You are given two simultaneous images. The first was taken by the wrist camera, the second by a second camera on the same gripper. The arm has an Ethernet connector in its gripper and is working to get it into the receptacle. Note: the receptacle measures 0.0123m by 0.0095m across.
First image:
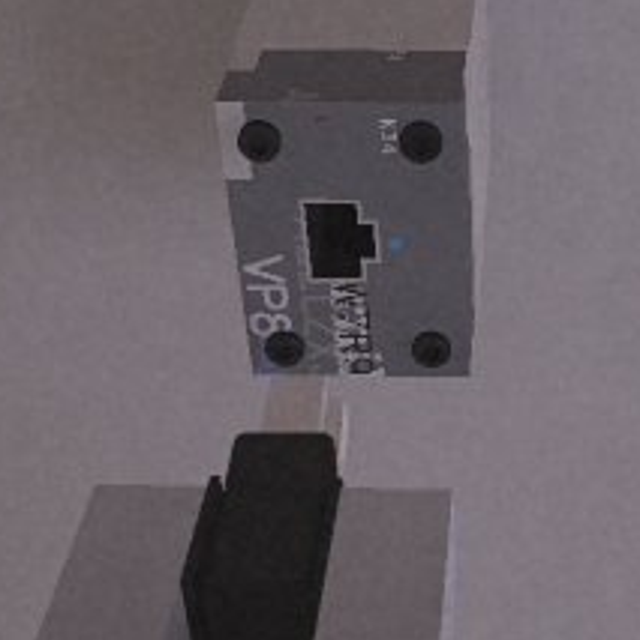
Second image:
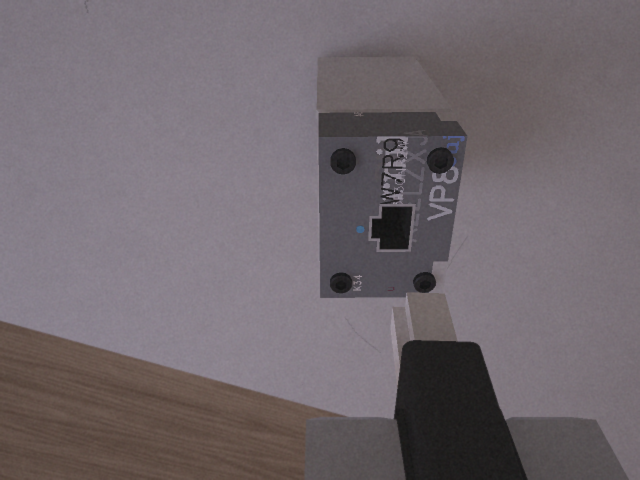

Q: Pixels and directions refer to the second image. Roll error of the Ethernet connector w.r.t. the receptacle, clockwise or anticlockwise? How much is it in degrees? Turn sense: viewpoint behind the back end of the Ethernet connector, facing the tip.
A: 0°
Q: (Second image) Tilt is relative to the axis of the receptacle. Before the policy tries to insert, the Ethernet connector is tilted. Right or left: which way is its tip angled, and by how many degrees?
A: Right, 2 degrees
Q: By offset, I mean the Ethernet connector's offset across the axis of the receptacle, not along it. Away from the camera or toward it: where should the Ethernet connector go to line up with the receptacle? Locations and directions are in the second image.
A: Away from it
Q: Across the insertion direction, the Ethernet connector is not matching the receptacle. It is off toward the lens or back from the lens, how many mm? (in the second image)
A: Toward the lens, 2.9 mm.
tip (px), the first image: x=302, y=412
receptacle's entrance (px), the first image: x=333, y=241
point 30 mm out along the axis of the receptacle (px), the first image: x=306, y=363
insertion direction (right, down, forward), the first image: [0.01, -0.61, 0.79]
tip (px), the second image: x=421, y=317
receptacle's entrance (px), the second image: x=395, y=228
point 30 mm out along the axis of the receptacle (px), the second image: x=415, y=307
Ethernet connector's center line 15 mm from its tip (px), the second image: x=434, y=381
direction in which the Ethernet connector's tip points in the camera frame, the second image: [0.04, -0.53, 0.84]
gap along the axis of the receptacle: 3.63 cm
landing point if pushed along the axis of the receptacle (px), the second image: x=396, y=218
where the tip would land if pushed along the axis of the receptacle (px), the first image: x=335, y=259
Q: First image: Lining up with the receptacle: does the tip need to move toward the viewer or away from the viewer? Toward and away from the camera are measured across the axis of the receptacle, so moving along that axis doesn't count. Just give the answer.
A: toward
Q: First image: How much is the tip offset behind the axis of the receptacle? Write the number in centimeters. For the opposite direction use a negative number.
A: 0.28
